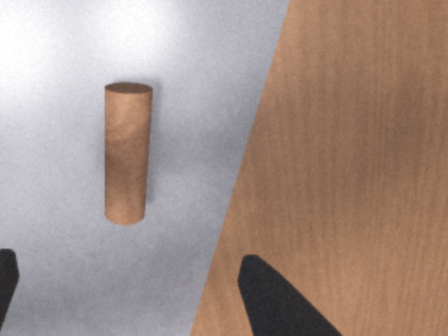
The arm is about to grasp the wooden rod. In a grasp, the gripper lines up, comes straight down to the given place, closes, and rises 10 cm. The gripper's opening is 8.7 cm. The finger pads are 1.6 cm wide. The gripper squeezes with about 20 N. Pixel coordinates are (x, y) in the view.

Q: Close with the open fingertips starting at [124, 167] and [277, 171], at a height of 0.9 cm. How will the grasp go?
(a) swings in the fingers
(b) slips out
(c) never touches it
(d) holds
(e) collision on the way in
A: e
